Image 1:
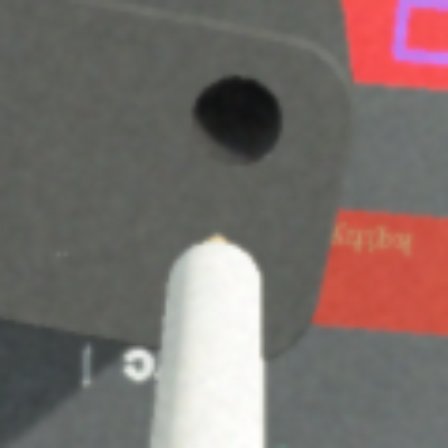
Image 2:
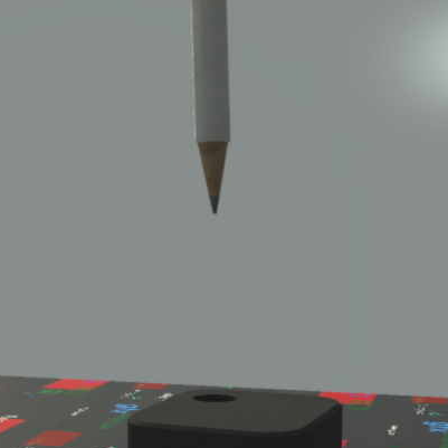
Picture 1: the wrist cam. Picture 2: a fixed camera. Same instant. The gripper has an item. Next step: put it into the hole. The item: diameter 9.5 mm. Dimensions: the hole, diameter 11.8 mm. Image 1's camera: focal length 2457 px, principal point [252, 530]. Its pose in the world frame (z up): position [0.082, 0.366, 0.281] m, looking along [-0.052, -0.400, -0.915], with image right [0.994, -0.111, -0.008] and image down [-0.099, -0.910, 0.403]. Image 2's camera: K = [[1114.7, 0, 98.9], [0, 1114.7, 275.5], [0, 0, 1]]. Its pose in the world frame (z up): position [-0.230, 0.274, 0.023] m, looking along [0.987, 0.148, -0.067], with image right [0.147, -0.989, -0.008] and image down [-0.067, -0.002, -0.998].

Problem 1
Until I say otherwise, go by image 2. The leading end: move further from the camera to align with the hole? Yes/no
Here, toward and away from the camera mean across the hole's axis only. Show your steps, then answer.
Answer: Image 2: leading end at [214, 213], hole at [214, 398]
Image 1: leading end at [216, 237], hole at [236, 121]
Let g be the gap along the axis, d the offset away from image 2's camera, and s the offset to the right in image 2
s ≈ 0.2 mm
In image 2 it looks 48.6 mm out along the axis: 0.98 g + 0.18 d = 48.6
In image 1 it looks -1.5 mm across the axis (right is positive): 0.98 d + 0.21 s = -1.5
Solving: g = 49.9 mm, d = -1.6 mm
Answer: Yes

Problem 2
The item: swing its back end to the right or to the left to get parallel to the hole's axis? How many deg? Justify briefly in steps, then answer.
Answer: Leading end at [214, 213]
50 mm back along its center line: [209, 23]
If it were straight, that would be at [214, 22]
The difference has a component of 4.9 px to the left
At about 3.83 px/mm, that's 4.9 / 3.83 = 1.3 mm
Its back end leans asin(1.3 / 50) = 1° that way, so its leading end points to the right
Answer: 1° right

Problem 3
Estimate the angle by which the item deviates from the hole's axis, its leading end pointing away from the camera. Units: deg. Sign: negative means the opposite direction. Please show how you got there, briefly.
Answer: If it were straight, the item would be seen about 89° from end-on
It's seen about 90° from end-on
Its back end leans 90 - 89 = 1° further from the camera, so its leading end points nearer to the camera
Answer: -1
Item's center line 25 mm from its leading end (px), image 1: [213, 304]
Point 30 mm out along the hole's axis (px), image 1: [233, 185]
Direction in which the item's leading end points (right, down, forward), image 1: [0.00, -0.38, 0.93]
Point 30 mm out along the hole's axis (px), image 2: [214, 287]
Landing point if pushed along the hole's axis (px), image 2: [214, 399]
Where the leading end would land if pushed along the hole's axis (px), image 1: [224, 124]

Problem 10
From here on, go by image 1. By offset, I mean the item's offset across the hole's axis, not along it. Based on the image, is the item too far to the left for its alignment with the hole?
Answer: Yes

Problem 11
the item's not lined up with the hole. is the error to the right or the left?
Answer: to the left
